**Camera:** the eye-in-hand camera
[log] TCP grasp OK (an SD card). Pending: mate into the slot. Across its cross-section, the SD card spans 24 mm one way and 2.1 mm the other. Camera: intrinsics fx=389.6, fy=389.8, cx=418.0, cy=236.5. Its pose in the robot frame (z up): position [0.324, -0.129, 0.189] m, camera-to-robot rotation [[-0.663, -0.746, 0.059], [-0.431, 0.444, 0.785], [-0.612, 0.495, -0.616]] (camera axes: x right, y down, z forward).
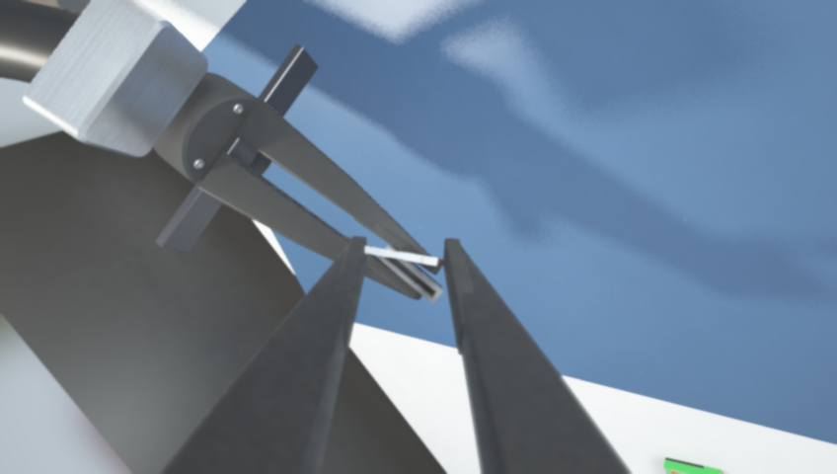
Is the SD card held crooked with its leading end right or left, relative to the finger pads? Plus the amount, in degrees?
right, 15°
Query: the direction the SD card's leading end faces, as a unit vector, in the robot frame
[-0.16, 0.70, -0.70]
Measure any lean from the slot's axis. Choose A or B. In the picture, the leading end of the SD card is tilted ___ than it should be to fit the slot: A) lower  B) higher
A
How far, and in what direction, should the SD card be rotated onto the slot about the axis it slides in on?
30 degrees clockwise
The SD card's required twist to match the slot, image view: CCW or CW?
CW
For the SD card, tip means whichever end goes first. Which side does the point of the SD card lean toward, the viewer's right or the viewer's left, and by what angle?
The viewer's right, 11°
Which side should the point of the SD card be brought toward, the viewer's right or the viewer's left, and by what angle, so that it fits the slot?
The viewer's left, 11°
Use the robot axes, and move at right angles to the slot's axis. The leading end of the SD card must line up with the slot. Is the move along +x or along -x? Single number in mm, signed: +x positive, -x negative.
-1.4
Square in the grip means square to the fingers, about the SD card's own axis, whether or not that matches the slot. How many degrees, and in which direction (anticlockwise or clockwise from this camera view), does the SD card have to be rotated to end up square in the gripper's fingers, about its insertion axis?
9°, anticlockwise
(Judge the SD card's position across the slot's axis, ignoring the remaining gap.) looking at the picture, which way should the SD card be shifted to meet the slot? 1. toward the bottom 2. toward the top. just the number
1
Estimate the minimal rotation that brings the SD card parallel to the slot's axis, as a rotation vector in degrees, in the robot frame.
[7, -6, -7]
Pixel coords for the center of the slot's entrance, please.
(410, 274)
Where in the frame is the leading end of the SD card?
(422, 258)
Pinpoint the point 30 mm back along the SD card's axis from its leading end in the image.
(401, 255)
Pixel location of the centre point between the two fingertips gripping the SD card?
(405, 250)
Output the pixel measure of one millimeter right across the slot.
2.6
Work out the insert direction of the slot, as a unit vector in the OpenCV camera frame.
[0.04, 0.04, 1.00]
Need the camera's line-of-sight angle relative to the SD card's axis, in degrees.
13°
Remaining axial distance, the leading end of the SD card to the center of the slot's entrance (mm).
Hard to tell when looking along the axis: roughly 0 to 9 mm. A look from the side would help.
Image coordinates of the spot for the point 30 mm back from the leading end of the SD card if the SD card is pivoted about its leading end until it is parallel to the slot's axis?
(419, 259)
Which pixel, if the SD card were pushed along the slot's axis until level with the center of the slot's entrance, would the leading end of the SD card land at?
(422, 258)
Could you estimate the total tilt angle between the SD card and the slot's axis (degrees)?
11°
